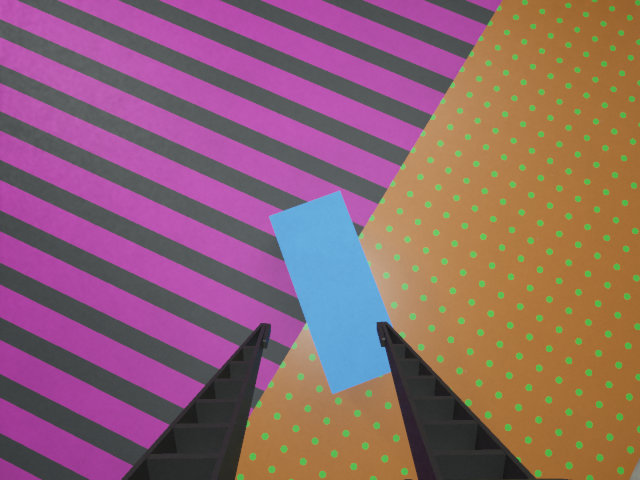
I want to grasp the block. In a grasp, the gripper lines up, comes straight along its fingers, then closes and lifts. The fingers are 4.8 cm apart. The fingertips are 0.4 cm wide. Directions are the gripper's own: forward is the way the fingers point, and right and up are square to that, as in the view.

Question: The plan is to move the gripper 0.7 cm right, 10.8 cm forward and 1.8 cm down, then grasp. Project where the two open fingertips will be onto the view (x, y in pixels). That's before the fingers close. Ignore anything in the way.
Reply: (300, 275) and (366, 274)

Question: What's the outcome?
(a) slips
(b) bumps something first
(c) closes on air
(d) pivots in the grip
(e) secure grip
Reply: b
